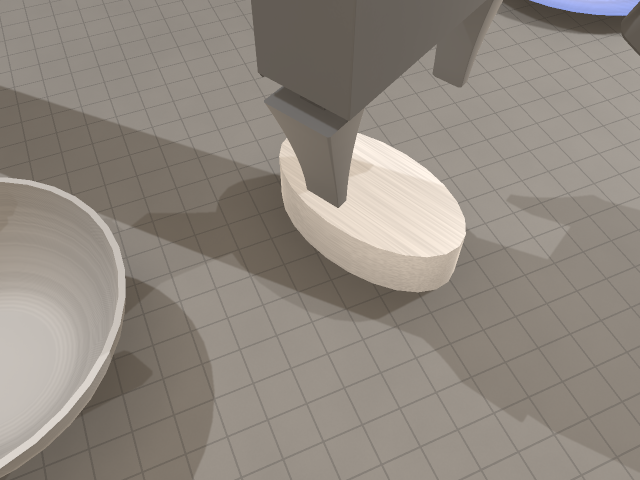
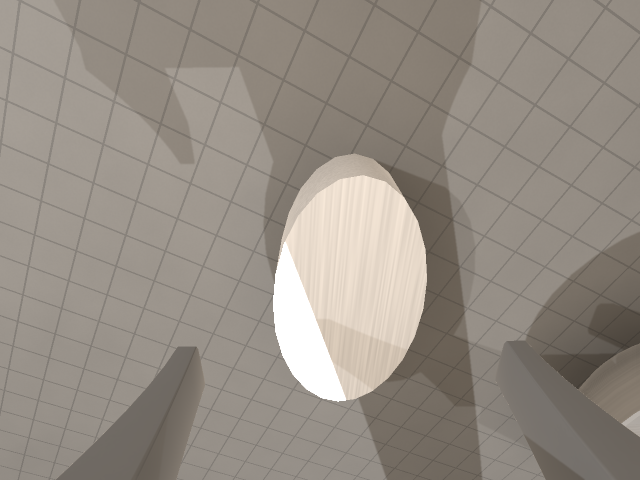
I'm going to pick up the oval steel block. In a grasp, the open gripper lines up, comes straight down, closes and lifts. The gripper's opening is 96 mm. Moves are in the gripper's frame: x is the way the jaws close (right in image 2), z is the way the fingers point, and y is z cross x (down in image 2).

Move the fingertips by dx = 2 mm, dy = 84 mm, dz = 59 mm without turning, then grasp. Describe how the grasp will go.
The fingers miss it, and close on air.

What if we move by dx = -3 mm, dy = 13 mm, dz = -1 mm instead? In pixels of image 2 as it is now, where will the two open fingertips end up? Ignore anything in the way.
[197, 395] and [482, 390]

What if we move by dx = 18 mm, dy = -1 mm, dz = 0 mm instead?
[259, 363] and [557, 357]
